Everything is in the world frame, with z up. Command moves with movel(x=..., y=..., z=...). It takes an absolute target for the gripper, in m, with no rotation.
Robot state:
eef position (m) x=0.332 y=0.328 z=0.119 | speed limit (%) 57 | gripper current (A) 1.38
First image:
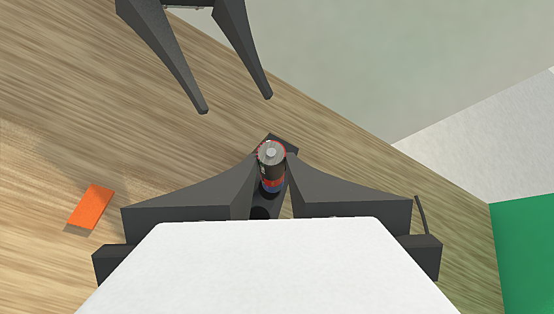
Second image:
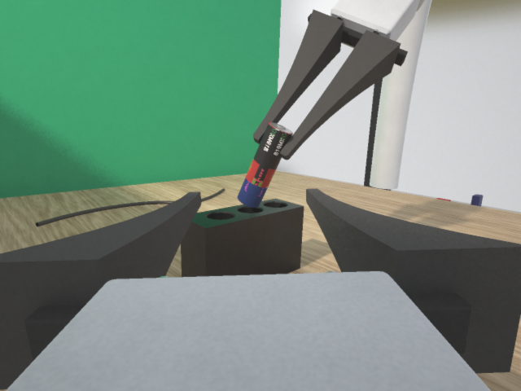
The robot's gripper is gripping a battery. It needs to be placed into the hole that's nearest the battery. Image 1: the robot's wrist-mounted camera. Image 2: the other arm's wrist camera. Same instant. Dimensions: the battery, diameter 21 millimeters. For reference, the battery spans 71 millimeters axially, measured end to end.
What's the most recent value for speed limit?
57%

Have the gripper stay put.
movel(x=0.332, y=0.328, z=0.119)
